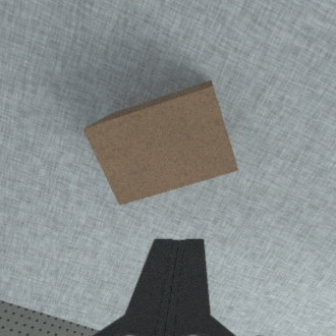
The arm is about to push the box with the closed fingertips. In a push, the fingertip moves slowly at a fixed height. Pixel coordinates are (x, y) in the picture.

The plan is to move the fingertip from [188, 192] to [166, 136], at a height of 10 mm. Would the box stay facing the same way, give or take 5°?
No.
